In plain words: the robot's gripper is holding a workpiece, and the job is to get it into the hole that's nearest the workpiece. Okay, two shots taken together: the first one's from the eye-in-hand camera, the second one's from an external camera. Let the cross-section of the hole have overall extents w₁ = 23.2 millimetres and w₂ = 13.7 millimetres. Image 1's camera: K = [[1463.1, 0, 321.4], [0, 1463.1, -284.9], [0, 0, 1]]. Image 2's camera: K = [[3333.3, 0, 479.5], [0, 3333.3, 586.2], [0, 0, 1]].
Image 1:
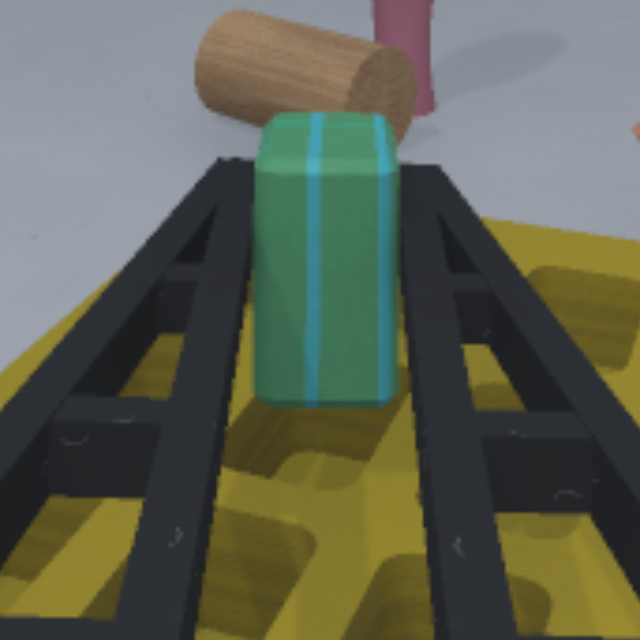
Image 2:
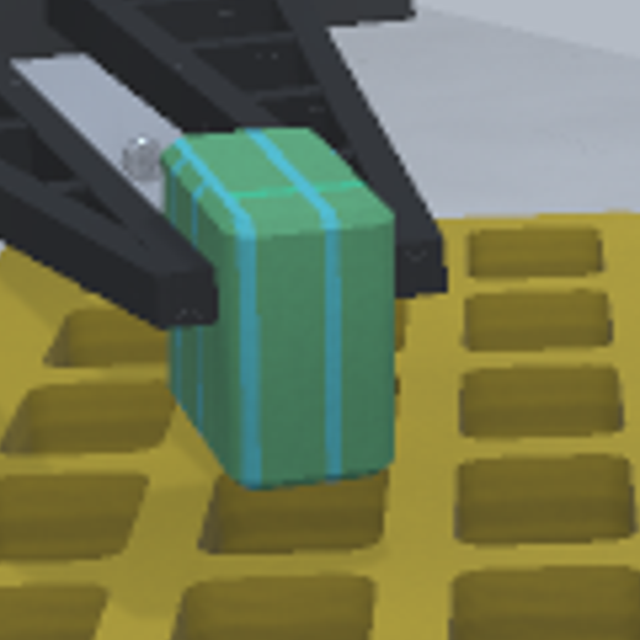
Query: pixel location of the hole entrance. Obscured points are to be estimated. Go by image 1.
(319, 412)

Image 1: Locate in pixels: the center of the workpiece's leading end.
(326, 364)

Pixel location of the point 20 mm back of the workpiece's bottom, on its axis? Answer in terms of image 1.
(327, 143)

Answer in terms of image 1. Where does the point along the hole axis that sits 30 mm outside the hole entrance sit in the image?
(323, 97)

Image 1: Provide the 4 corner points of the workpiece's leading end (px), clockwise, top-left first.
(273, 325), (381, 327), (388, 408), (262, 407)

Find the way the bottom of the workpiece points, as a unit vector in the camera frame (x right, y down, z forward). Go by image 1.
[-0.01, 1.00, -0.07]

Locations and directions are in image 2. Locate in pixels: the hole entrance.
(296, 507)

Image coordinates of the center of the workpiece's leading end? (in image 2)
(278, 433)

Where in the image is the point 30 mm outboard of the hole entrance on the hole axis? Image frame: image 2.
(273, 116)

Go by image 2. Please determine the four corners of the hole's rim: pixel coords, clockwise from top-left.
(219, 467), (391, 461), (380, 550), (193, 556)

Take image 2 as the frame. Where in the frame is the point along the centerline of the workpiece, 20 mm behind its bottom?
(274, 182)

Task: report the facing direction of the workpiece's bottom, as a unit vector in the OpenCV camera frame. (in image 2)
[-0.01, 0.91, 0.42]

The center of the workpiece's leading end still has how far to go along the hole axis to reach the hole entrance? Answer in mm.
5 mm

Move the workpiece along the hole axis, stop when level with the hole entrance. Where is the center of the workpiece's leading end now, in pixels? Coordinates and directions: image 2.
(283, 502)

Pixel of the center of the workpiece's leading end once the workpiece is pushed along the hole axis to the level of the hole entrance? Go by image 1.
(325, 421)

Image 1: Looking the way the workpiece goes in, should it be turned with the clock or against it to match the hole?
With it

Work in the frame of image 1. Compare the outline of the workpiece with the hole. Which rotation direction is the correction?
Clockwise

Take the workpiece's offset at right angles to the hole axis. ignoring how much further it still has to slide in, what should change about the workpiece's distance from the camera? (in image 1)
make it farther

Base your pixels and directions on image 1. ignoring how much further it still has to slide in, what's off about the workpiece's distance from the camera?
it's too close

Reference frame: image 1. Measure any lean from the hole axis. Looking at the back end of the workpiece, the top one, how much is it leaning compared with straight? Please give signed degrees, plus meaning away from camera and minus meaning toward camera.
+7.3°

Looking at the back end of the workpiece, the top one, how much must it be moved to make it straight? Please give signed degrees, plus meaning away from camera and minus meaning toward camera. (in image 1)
-7.3°

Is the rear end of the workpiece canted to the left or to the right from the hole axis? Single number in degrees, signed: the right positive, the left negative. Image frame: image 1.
-0.4

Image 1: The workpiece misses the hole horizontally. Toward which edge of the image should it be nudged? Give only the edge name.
left

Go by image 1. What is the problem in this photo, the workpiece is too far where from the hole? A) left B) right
B

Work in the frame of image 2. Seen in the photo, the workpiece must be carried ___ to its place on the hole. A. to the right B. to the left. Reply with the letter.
A

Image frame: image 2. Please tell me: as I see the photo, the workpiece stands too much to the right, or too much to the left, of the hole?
Too much to the left
